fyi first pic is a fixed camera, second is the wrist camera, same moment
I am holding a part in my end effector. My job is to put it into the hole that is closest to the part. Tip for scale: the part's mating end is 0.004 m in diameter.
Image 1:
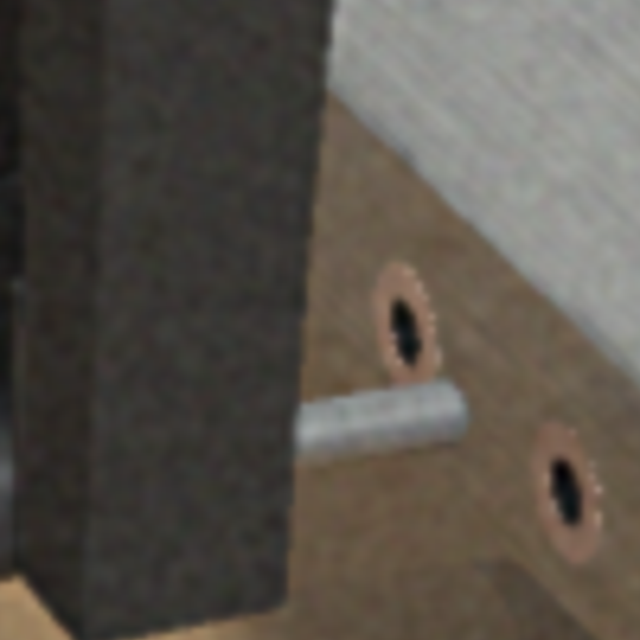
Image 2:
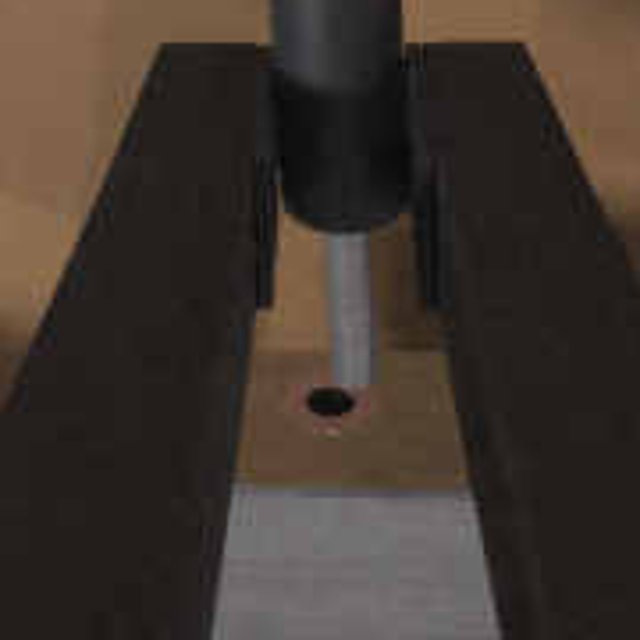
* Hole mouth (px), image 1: (566, 492)
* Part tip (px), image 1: (457, 412)
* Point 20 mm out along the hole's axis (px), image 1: (263, 558)
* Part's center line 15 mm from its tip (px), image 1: (230, 450)
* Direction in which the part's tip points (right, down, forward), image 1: [0.87, -0.18, 0.47]
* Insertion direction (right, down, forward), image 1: [0.88, -0.21, 0.42]
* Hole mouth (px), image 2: (330, 401)
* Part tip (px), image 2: (355, 379)
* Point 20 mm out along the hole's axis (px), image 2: (324, 202)
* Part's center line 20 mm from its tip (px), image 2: (344, 176)
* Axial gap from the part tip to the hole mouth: 6.3 mm
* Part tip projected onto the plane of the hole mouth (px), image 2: (357, 443)
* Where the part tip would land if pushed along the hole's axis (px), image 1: (552, 392)
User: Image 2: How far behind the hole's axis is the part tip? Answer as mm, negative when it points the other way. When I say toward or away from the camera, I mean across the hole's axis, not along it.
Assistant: -5.7
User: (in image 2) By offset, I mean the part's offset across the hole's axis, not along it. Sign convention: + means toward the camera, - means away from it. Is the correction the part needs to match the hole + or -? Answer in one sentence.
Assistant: The correction is -.
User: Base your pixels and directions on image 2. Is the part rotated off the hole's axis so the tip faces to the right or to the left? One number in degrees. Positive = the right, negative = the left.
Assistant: 1
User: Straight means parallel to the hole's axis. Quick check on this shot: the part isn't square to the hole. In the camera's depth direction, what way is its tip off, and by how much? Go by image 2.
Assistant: Away from the camera, 3°
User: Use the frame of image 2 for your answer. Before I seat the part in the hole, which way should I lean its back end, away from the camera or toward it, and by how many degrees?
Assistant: Away from the camera, by 3 degrees.
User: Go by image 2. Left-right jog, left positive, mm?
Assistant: 2.3 mm
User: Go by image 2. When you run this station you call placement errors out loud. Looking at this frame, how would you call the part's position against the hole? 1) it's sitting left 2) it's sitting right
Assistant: 2
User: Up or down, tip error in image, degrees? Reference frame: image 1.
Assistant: Down 2°
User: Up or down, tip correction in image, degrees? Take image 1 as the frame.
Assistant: Up 2°
